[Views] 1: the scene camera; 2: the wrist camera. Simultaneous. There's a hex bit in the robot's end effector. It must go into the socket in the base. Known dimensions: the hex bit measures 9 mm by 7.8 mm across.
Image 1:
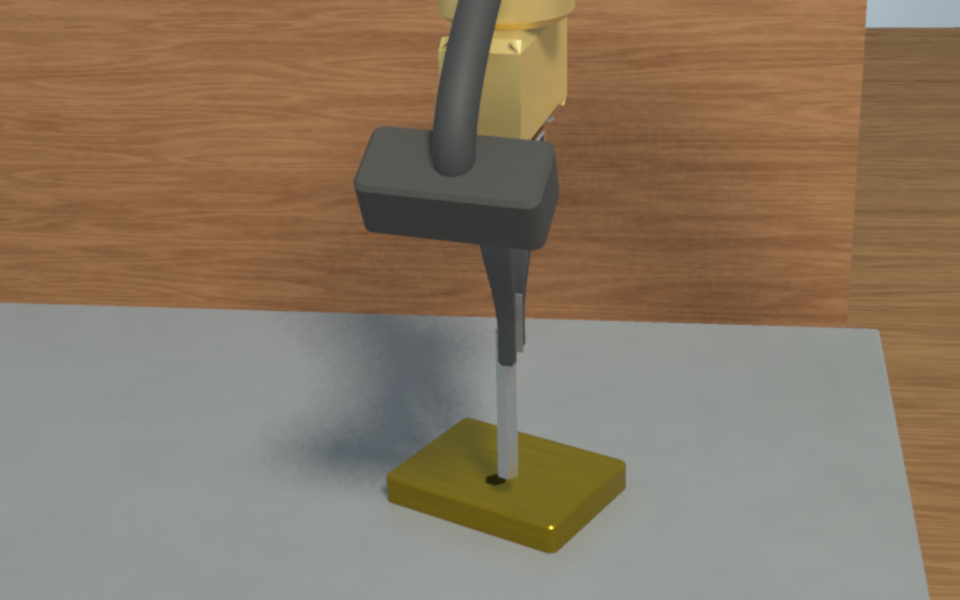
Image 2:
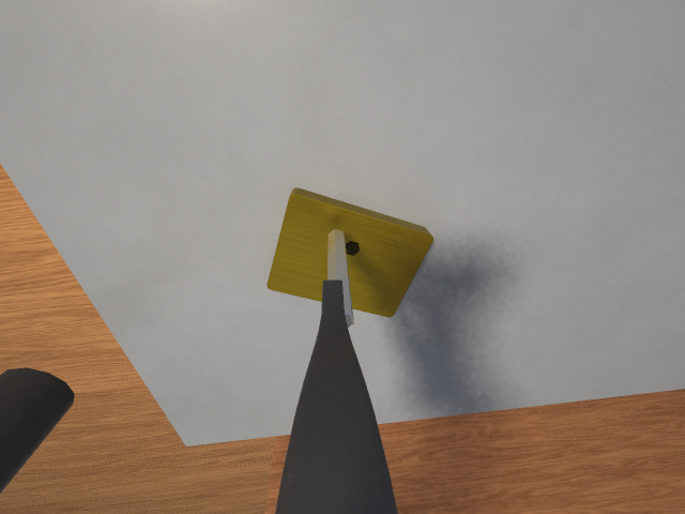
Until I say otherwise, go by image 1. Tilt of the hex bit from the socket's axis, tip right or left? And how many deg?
1 degree left

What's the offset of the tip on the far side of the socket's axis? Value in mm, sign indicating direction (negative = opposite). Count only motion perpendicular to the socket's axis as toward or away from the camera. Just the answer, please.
-14.4

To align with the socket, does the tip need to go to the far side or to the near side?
Far side

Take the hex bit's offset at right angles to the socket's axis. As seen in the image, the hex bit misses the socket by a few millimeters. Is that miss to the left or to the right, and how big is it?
To the right, 5.3 mm

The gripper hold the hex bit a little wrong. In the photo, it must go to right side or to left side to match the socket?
Left side
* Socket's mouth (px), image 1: (495, 479)
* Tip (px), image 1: (508, 474)
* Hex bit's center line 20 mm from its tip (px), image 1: (507, 430)
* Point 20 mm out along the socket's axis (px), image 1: (493, 437)
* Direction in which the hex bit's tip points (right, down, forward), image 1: [0.02, 0.92, 0.40]
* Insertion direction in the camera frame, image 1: [0.04, 0.92, 0.39]
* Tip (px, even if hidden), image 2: (336, 236)
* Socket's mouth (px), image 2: (351, 248)
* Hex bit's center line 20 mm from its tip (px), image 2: (337, 255)
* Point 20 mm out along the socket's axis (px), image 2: (355, 266)
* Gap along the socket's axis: 10.5 mm
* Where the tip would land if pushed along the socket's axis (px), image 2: (335, 228)
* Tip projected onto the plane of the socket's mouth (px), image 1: (509, 497)
